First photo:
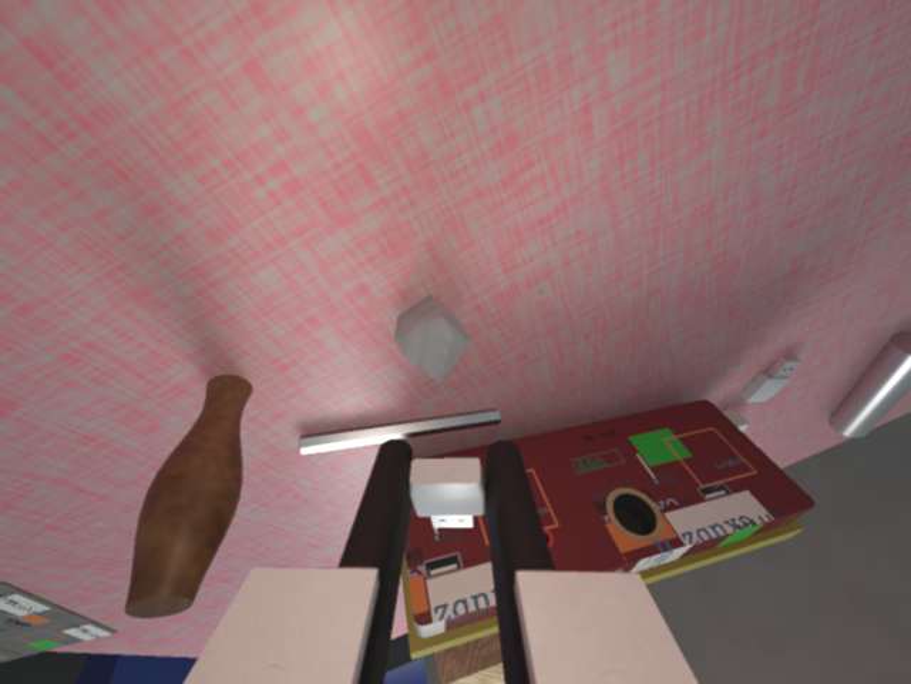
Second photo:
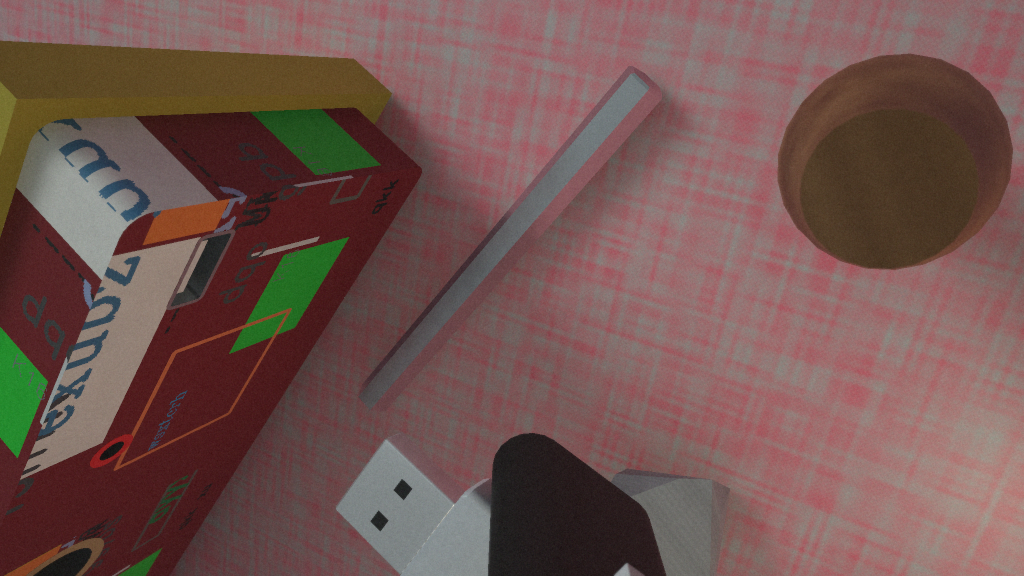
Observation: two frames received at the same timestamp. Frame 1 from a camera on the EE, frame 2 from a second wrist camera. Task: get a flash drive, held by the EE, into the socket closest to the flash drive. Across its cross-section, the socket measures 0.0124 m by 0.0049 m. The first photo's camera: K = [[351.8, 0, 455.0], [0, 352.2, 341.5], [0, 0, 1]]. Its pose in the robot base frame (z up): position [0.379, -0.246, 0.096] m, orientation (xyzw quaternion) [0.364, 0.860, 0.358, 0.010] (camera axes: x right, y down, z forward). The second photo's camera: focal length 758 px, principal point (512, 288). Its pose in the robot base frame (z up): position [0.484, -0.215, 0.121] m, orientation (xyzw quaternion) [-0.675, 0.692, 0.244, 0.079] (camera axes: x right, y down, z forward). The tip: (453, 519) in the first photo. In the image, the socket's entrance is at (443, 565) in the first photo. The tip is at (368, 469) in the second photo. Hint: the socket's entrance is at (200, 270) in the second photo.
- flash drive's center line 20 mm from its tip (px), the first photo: (448, 490)
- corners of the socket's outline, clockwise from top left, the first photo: (424, 563), (458, 554), (461, 568), (427, 578)
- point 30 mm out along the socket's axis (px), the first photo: (442, 530)
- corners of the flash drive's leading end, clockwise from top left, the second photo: (385, 437), (402, 430), (352, 499), (333, 508)
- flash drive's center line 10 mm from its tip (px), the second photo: (424, 524)
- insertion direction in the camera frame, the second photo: [-0.72, -0.67, 0.18]
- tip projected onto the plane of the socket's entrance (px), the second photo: (194, 286)
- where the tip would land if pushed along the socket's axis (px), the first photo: (451, 562)

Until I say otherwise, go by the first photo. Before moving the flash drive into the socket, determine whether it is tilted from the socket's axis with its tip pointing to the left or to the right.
right

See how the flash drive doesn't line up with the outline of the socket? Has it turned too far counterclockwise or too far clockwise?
clockwise

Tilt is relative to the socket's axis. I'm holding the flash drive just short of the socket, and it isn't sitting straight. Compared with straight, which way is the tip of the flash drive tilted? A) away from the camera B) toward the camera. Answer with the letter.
A

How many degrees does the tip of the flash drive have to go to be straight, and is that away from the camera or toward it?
4°, toward the camera

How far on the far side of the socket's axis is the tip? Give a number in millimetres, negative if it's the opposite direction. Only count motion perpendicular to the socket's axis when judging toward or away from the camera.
+1

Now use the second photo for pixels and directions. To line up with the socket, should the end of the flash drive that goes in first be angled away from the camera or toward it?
toward

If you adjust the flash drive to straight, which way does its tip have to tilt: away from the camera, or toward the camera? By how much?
Toward the camera, 6 degrees

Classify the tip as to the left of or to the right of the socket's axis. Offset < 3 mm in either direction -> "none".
none

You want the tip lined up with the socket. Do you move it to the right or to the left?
right
